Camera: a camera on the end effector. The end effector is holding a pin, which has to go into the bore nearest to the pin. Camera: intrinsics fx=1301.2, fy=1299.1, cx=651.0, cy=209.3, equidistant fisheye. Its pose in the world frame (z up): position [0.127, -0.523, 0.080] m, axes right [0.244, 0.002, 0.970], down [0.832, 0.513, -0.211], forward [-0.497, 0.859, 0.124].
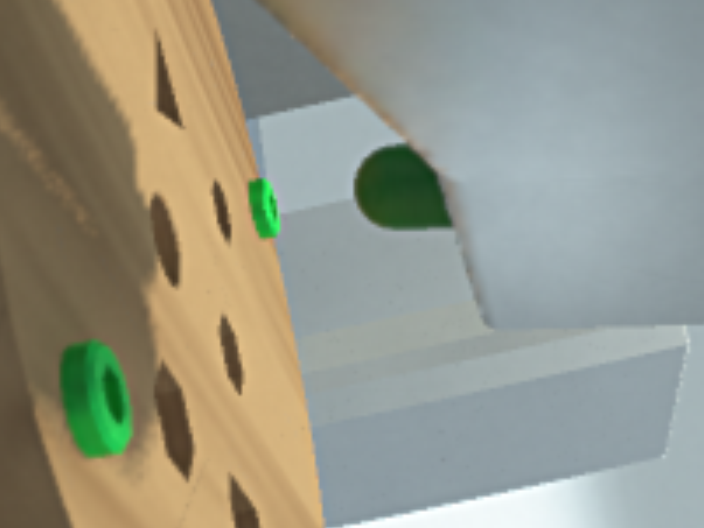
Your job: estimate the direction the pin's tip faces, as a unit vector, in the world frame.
[-0.20, -0.03, -0.98]
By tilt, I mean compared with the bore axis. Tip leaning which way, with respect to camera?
Away from the camera.
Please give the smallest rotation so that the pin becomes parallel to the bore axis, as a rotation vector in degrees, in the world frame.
[1, -11, 0]
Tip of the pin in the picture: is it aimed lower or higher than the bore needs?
higher
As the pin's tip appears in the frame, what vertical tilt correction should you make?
Tip tilted down
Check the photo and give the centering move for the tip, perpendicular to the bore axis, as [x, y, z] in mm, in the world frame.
[1.3, -0.6, 0.0]
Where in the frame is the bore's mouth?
(167, 239)
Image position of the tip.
(354, 188)
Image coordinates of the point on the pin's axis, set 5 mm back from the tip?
(416, 186)
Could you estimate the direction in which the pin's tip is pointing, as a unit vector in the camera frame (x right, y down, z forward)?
[-1.00, 0.03, -0.04]
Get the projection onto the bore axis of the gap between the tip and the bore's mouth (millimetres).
15.7 mm
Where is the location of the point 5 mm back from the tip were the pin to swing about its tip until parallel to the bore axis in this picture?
(415, 175)
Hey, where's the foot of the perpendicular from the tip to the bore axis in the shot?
(355, 198)
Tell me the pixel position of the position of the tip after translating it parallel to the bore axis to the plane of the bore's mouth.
(168, 230)
